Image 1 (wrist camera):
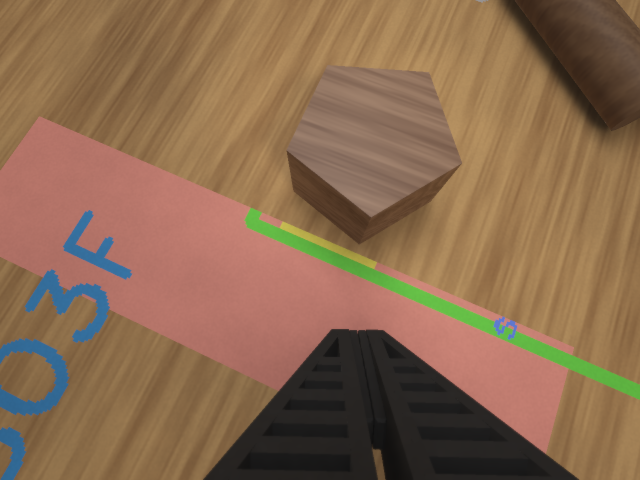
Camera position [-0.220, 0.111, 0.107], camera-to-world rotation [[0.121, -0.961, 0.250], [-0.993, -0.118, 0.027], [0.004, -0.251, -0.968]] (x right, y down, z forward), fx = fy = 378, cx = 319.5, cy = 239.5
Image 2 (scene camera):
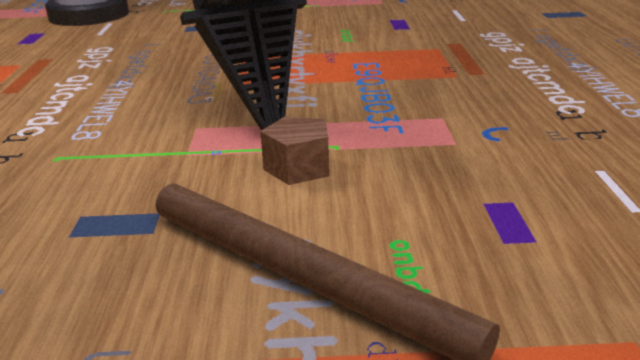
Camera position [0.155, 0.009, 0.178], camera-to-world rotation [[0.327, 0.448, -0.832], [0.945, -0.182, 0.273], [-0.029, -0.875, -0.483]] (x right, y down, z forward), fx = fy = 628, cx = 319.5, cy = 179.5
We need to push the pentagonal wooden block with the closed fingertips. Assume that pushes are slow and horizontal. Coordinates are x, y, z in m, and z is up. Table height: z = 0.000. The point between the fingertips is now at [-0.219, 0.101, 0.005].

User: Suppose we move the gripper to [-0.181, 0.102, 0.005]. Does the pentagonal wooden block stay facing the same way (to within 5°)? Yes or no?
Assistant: Yes

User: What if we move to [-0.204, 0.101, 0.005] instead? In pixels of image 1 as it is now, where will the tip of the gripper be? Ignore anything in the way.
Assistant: [362, 281]

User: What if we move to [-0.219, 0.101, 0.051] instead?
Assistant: [388, 342]
